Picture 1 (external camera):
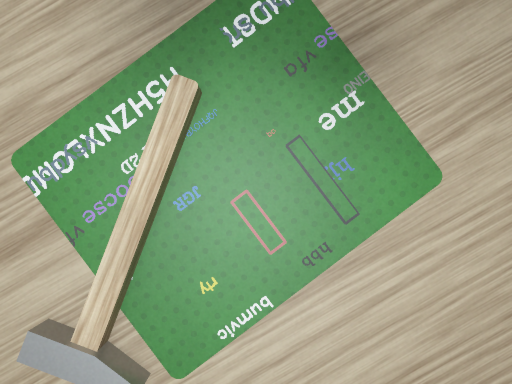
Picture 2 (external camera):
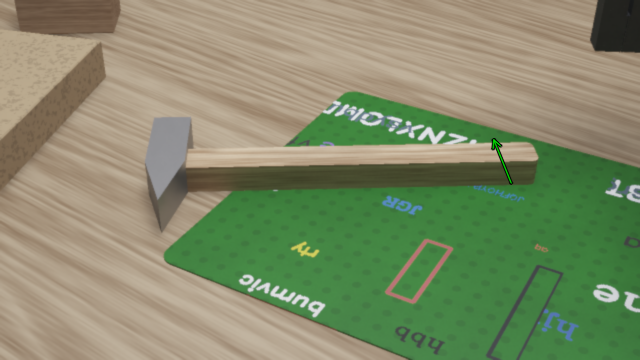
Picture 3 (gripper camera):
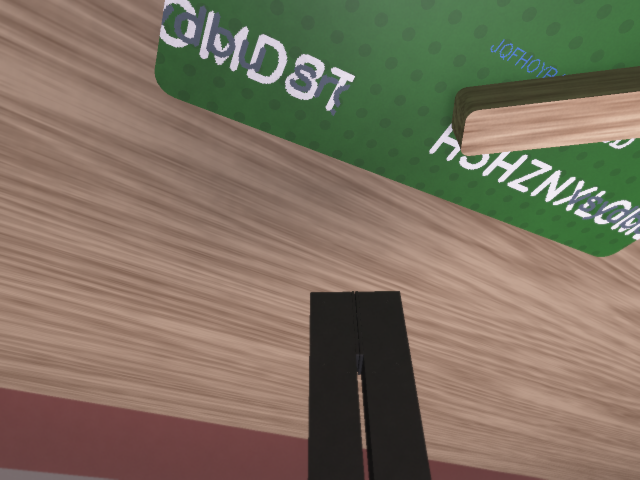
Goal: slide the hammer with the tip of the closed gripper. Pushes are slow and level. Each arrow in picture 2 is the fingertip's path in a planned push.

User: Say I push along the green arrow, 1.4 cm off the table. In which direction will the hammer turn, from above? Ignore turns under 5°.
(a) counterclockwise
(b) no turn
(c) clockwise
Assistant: a

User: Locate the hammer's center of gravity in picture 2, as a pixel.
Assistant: [194, 164]
